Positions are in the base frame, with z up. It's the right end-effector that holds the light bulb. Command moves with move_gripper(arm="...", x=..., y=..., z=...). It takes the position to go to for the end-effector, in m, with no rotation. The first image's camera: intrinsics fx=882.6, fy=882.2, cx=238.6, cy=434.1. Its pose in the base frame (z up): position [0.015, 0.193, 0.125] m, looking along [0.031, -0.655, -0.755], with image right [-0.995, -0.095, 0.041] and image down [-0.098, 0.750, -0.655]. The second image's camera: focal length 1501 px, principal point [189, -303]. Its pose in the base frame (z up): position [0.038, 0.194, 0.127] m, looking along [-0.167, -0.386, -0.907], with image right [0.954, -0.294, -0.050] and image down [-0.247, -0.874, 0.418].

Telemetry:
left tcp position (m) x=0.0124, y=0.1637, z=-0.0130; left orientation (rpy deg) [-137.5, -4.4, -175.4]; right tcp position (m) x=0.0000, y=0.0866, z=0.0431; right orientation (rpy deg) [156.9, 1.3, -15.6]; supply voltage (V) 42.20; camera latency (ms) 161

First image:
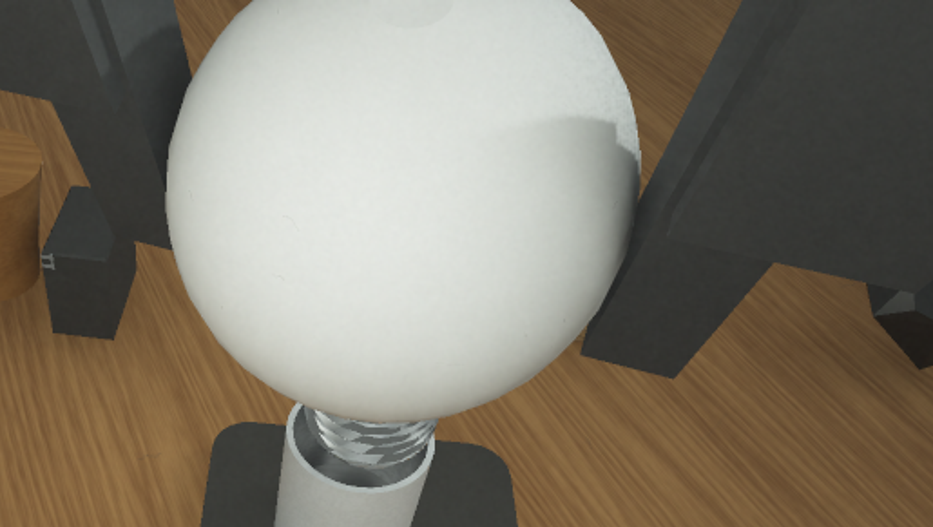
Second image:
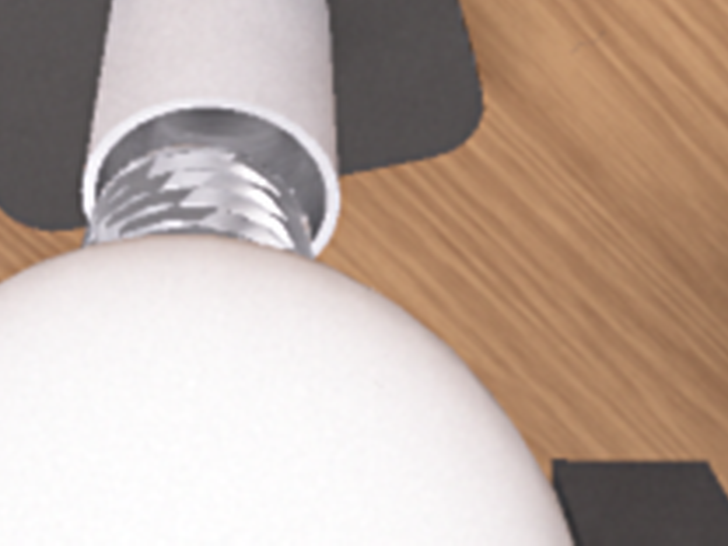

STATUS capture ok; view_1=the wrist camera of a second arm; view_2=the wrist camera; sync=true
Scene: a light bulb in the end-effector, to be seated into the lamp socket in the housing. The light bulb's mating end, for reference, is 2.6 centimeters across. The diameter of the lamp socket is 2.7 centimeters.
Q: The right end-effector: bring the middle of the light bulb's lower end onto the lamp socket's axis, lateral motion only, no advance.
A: move_gripper(arm="right", x=0.0010, y=0.0860, z=0.0431)

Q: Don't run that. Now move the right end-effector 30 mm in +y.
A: move_gripper(arm="right", x=0.0000, y=0.1166, z=0.0431)
